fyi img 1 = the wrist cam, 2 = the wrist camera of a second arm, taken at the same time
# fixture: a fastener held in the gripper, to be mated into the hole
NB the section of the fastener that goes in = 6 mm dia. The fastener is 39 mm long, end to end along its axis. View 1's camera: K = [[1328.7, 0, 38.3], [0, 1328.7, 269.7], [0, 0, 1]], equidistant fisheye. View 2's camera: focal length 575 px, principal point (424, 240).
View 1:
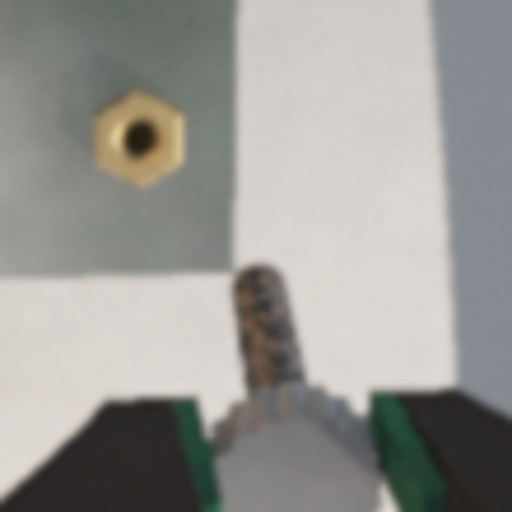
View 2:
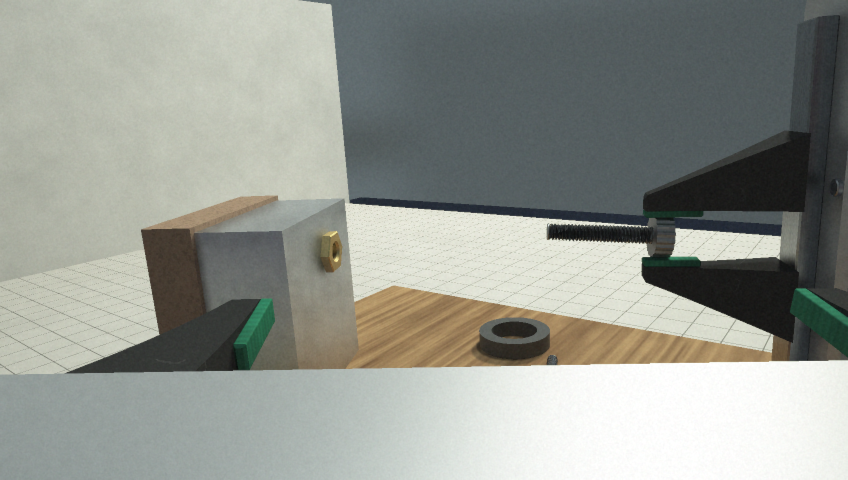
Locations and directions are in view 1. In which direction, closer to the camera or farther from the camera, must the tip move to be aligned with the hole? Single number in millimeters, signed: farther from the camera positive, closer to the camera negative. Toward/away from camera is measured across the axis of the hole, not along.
3.2
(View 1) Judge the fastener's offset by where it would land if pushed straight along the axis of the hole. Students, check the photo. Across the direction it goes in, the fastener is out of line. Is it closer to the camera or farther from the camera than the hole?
Closer
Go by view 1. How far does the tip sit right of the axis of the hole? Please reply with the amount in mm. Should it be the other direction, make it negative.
8.6
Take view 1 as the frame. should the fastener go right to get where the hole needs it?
no
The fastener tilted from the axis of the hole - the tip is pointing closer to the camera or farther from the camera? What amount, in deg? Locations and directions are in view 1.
closer, 1 degree
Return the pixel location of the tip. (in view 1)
(258, 286)
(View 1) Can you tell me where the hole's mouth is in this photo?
(139, 140)
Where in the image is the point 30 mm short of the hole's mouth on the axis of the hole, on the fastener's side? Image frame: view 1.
(153, 198)
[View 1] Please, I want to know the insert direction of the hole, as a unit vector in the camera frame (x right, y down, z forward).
[0.01, -0.36, 0.93]
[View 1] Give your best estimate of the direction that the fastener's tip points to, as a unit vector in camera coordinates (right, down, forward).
[0.07, -0.40, 0.91]
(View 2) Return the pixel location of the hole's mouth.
(336, 251)
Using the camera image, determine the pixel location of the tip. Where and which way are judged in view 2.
(547, 231)
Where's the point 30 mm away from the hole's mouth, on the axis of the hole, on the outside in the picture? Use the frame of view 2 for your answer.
(414, 250)
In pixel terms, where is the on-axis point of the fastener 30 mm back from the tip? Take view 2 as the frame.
(639, 234)
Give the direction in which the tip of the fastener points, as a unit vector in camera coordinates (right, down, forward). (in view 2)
[-0.99, -0.04, 0.13]
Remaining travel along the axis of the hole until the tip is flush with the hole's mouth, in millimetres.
77.5 mm
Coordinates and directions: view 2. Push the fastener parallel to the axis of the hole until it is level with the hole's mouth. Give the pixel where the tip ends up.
(328, 236)
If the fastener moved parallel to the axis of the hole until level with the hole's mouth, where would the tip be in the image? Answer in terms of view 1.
(184, 104)
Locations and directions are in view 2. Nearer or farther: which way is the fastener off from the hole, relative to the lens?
Nearer
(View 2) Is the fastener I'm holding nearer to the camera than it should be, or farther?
It's nearer than it should be.
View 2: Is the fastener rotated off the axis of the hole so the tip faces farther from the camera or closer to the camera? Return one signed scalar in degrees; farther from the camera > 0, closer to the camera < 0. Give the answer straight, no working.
-3
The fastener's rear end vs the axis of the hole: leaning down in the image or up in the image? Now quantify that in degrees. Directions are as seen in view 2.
down, 3 degrees
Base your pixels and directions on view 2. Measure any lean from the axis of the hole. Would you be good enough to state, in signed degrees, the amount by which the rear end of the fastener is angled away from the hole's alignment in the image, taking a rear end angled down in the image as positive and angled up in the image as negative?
+3°
